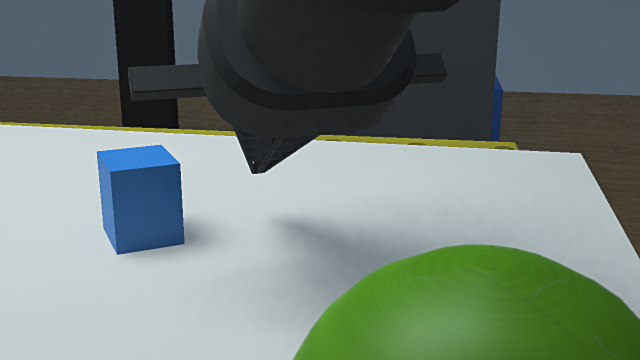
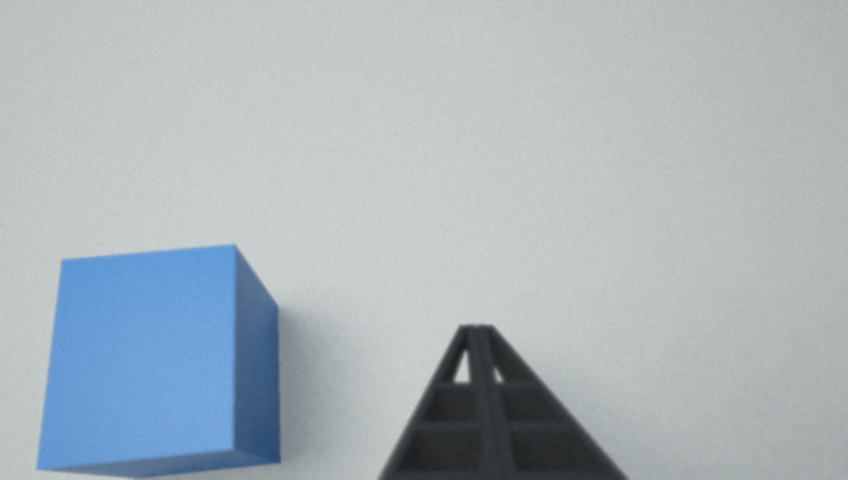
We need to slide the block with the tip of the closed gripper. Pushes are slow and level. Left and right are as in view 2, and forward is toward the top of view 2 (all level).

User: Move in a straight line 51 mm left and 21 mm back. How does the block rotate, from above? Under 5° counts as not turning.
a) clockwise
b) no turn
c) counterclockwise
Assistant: a

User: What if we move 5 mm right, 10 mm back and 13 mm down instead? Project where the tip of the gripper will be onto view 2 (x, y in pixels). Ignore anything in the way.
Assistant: (499, 405)
